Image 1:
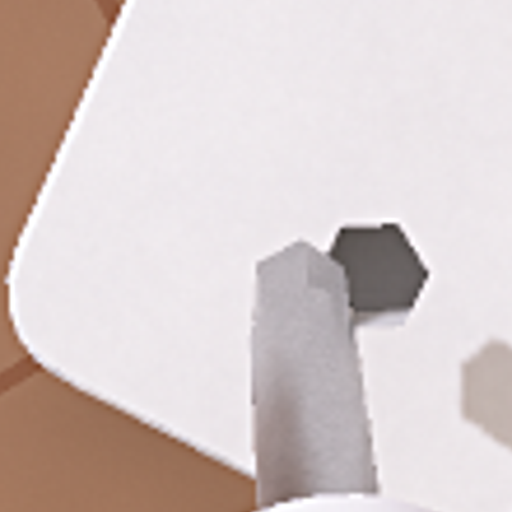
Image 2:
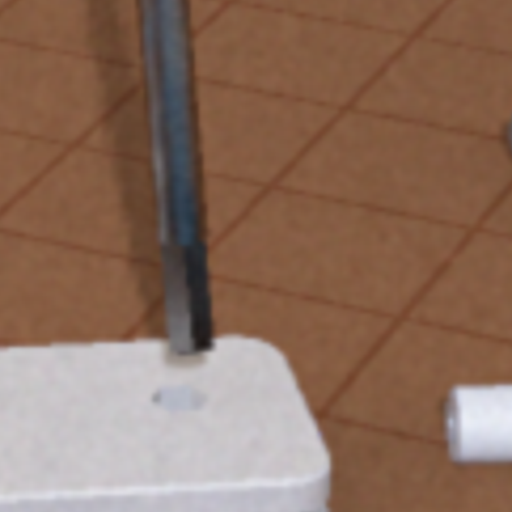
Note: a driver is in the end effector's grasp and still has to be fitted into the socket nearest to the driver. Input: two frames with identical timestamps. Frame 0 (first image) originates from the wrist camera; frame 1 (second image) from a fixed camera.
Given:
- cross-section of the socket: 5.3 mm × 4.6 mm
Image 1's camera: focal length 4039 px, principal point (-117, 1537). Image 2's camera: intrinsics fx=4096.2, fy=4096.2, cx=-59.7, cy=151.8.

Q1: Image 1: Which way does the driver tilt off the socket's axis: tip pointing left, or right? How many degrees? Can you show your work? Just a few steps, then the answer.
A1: Tip at (297, 289)
30 mm back along its center line: (314, 460)
If it were straight, that would be at (173, 472)
The difference has a component of 138.9 px right
At about 26.37 px/mm, that's 138.9 / 26.37 = 5.3 mm
Its back end leans asin(5.3 / 30) = 10° that way, so its tip points left
Final answer: Left, 10°
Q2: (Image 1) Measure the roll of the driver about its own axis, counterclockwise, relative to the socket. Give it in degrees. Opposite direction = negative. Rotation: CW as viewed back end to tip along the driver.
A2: 22
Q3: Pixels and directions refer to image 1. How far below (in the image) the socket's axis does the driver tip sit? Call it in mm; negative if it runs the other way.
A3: -0.7
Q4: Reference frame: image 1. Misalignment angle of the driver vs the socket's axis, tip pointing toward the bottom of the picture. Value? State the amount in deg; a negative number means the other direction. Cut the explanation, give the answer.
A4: 1
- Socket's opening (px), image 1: (371, 277)
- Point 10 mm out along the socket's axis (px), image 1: (338, 329)
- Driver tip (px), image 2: (192, 348)
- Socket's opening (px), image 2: (180, 398)
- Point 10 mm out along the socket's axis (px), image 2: (184, 294)
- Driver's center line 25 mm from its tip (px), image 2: (168, 65)
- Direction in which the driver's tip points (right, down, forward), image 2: [0.10, 0.95, 0.29]
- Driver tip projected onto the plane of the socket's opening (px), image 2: (189, 412)
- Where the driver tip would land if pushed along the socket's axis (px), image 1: (319, 258)
